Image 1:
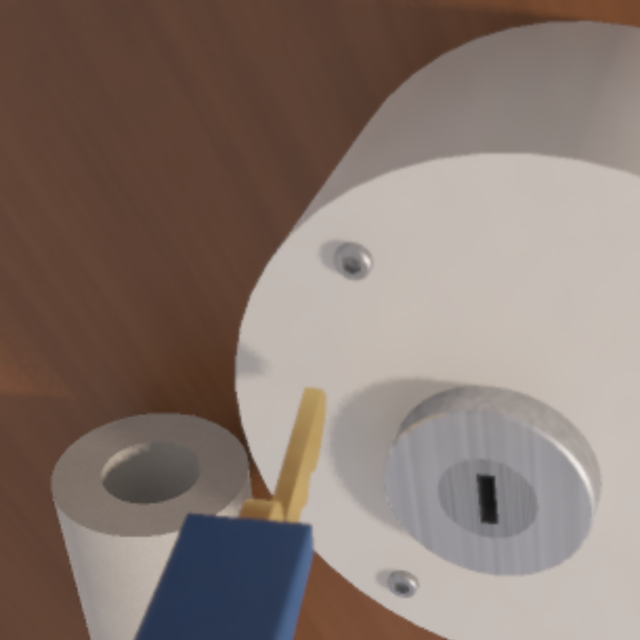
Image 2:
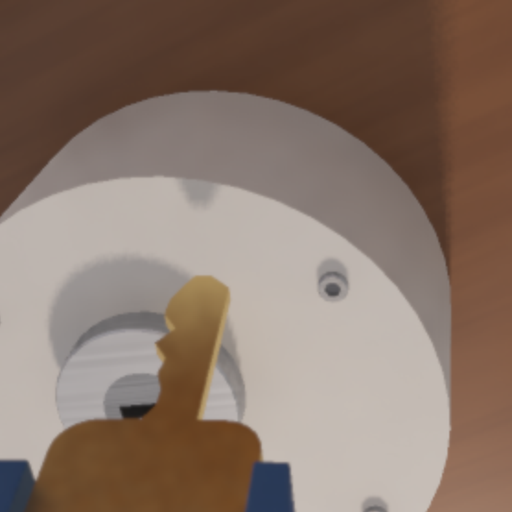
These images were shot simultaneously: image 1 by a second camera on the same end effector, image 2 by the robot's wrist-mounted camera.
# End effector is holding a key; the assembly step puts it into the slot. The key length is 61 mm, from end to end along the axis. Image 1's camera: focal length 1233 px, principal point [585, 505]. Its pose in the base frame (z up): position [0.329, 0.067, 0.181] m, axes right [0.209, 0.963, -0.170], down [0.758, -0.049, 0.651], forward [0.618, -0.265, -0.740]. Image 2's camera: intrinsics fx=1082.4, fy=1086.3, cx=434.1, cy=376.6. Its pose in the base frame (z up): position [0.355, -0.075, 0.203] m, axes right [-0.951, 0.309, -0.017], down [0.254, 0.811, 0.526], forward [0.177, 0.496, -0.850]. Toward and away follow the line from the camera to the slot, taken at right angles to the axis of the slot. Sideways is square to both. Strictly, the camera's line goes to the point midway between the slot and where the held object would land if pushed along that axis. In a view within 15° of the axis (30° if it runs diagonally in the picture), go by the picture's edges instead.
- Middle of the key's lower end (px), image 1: [317, 400]
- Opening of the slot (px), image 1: [487, 499]
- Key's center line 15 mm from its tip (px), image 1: [298, 470]
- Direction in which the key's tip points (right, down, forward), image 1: [0.00, -0.66, 0.75]
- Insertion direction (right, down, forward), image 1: [0.17, -0.65, 0.74]
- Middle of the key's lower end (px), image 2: [204, 281]
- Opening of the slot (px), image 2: [147, 410]
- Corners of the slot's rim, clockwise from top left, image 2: [118, 406], [172, 401], [176, 414], [123, 419]
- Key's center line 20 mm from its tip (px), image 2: [182, 364]
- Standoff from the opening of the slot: 0.4 mm
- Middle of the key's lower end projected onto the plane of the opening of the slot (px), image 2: [204, 280]
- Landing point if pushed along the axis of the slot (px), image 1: [318, 399]

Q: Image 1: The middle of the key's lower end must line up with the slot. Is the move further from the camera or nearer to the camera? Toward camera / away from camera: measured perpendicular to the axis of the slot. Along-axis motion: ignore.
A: Further

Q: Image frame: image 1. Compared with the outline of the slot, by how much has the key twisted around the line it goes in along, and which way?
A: Clockwise, 7°.

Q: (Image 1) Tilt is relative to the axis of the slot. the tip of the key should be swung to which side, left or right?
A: right
